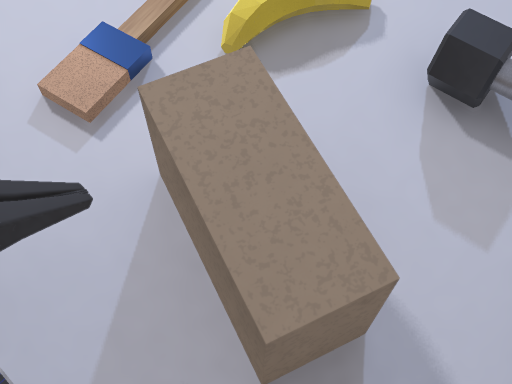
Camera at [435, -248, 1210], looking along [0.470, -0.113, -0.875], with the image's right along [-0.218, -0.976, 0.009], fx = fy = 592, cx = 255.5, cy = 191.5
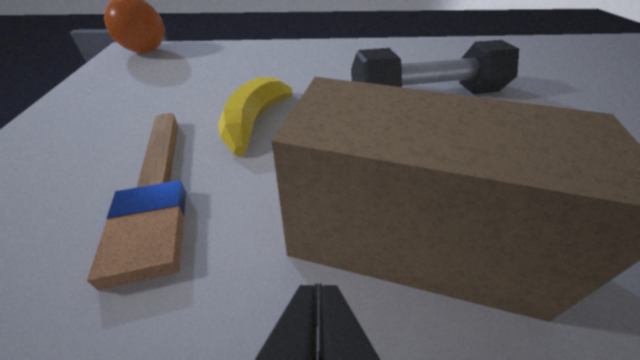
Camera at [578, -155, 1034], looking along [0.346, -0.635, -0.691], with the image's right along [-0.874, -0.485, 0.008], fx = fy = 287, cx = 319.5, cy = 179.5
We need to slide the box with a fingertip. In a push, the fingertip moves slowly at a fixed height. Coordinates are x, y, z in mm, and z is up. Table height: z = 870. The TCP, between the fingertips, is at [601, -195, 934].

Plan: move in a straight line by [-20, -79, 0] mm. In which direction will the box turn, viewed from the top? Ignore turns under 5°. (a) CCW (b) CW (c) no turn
c

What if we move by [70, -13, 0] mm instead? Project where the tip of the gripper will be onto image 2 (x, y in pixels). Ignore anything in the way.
[202, 198]

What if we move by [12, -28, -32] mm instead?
[323, 262]

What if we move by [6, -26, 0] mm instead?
[336, 232]

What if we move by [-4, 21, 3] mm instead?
[296, 353]

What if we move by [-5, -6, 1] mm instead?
[337, 283]

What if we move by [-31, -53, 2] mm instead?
[439, 220]

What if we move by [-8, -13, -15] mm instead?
[349, 291]
